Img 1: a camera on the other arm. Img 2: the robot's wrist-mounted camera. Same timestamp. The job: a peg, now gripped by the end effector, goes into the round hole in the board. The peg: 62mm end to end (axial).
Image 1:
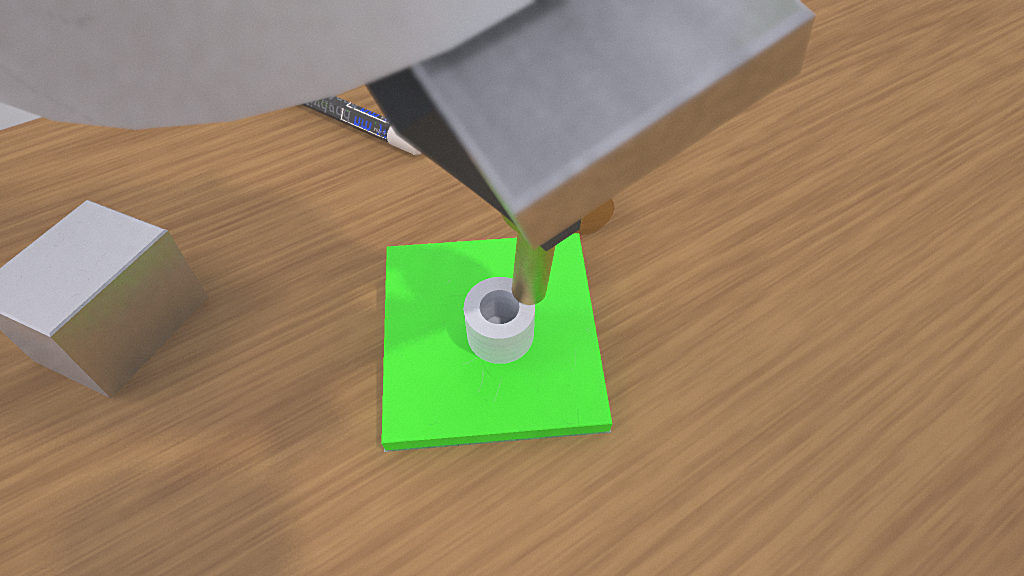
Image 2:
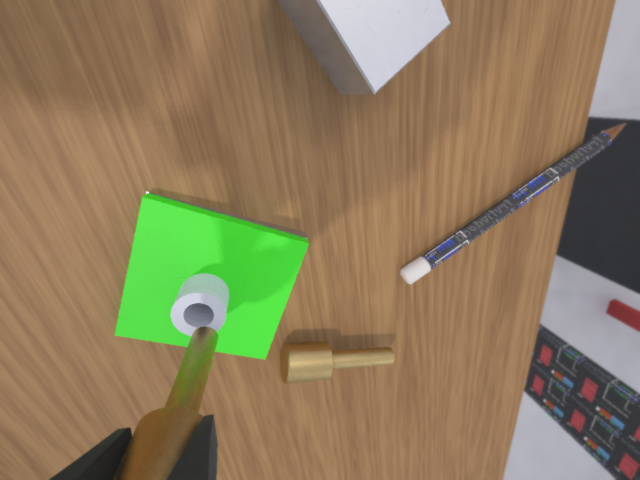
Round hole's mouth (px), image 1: (499, 306)
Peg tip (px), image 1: (529, 289)
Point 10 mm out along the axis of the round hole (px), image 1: (498, 287)
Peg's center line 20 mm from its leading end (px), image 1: (535, 250)
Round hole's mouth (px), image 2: (198, 315)
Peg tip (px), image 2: (205, 336)
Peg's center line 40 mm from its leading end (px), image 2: (173, 434)
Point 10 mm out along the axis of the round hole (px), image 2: (193, 332)
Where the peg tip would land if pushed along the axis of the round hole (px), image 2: (205, 336)
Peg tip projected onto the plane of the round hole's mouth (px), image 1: (529, 290)

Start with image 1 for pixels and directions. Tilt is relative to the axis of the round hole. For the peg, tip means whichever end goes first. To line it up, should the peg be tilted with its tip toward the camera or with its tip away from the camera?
Tilt it 3° with its tip toward the camera.

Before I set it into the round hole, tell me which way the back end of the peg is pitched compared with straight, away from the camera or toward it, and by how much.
Toward the camera by 3°

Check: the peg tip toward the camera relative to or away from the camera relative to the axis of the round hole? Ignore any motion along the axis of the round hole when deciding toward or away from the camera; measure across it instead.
Away

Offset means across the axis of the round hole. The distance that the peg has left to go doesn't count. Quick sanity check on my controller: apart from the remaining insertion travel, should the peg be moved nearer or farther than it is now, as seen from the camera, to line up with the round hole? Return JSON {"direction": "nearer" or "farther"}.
{"direction": "nearer"}

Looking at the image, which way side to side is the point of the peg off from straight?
Left

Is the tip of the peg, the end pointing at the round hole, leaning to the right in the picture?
No

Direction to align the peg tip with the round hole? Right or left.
Left

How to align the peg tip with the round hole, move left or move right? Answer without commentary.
Left

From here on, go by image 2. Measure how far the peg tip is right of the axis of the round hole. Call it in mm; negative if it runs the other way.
+4.3
